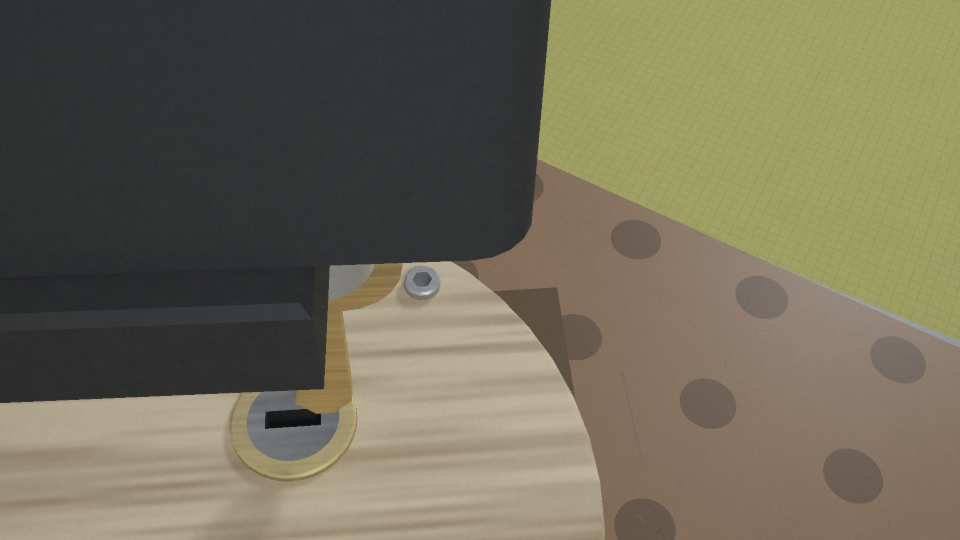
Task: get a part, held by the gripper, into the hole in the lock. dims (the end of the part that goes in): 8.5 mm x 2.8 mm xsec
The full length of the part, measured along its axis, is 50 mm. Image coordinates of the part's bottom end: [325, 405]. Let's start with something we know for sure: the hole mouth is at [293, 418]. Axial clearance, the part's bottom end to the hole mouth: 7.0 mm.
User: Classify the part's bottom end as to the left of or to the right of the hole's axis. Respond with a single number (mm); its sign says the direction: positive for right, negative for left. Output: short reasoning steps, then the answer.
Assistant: Lower end at [325, 405], hole at [293, 418]
Gap along the axis ≈ 7.0 mm
Pushed straight in, it lands at [330, 426]
Its miss has a component of 33.9 px right
Scale that way ≈ 6.5 px/mm
Offset = 33.9 / 6.5 = 5.2 mm
Answer: 5.2
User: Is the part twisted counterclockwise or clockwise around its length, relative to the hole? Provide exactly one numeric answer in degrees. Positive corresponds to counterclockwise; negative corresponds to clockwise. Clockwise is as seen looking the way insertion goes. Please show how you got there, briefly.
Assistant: Across its lower end, its midline runs from [317, 405] to [334, 405]
Matched to the hole, that would run from [317, 406] to [334, 405]
So it's rolled about 1° clockwise
Answer: -1
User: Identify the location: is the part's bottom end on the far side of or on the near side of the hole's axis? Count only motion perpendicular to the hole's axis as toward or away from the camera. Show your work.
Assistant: Lower end at [325, 405], hole at [293, 418]
Gap along the axis ≈ 7.0 mm
Pushed straight in, it lands at [330, 426]
Its miss has a component of 18.1 px to the near side
Scale that way ≈ 5.67 px/mm
Offset = 18.1 / 5.67 = 3.2 mm
Answer: near side
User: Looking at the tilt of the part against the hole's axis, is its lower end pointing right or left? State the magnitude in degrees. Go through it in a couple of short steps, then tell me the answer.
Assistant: Lower end at [325, 405]
10 mm back along its center line: [318, 366]
If it were straight, that would be at [317, 372]
The difference has a component of 2.5 px right
At about 7.13 px/mm, that's 2.5 / 7.13 = 0.4 mm
Its upper end leans asin(0.4 / 10) = 2° that way, so its lower end points left
Answer: left, 2°
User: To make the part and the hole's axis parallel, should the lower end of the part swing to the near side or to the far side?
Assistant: far side
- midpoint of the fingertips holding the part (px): [294, 212]
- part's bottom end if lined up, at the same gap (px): [286, 397]
